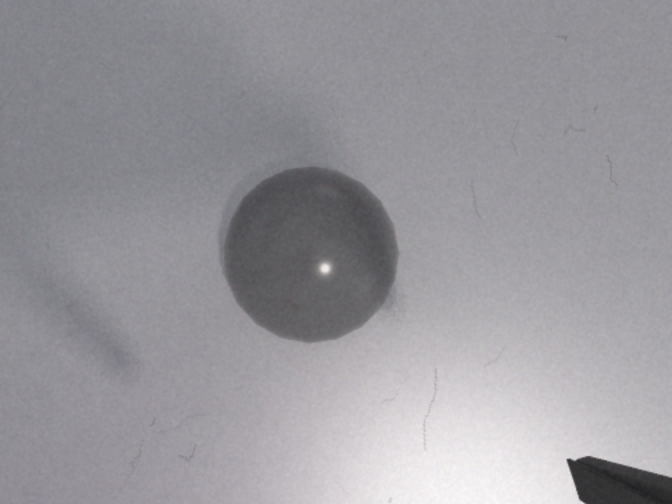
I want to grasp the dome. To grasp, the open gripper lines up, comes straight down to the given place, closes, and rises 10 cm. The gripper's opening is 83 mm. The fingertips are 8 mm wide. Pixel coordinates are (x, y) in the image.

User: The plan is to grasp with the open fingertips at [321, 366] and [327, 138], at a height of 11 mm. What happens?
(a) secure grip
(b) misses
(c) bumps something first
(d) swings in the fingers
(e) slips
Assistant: a
